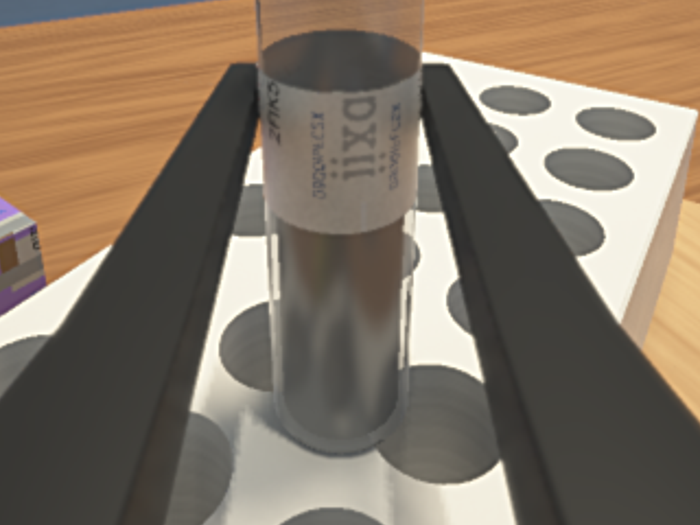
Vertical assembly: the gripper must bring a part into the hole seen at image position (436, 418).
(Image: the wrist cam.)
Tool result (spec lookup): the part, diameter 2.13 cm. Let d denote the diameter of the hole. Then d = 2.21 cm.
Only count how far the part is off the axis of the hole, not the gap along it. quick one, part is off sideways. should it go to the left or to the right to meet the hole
to the right

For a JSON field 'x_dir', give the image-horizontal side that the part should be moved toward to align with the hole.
right

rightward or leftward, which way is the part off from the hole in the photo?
leftward

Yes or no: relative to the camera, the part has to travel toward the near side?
Yes

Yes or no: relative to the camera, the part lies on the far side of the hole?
Yes

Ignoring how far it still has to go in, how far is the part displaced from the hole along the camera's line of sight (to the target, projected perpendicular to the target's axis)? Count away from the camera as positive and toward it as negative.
+2.4 mm
